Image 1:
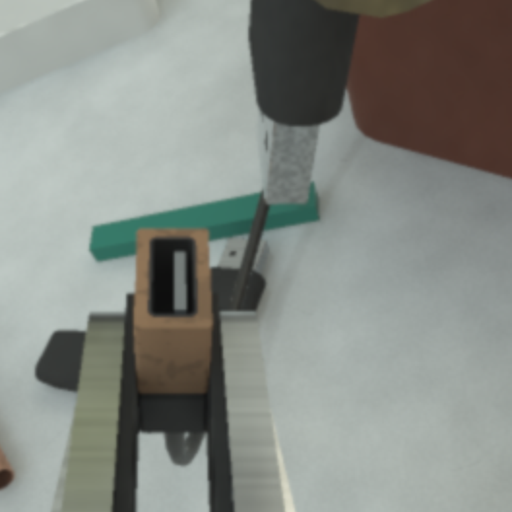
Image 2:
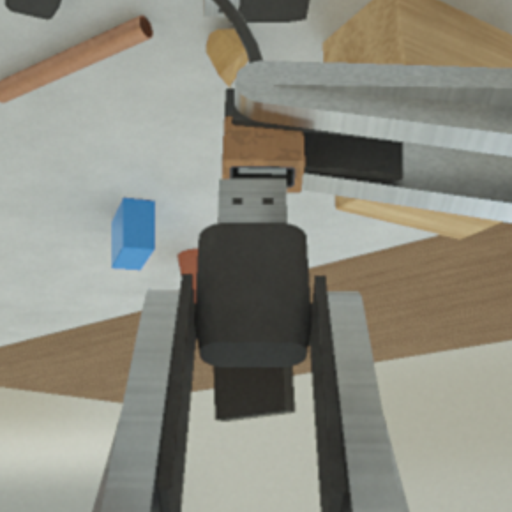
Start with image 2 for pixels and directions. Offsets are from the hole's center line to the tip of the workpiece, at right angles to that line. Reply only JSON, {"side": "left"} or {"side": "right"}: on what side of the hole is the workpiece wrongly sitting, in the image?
{"side": "left"}

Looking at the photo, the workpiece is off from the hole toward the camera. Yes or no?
Yes

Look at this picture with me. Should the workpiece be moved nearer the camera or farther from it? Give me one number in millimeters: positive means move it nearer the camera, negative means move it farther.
-12 mm

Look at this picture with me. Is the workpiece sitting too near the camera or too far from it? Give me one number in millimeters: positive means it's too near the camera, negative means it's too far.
+12 mm
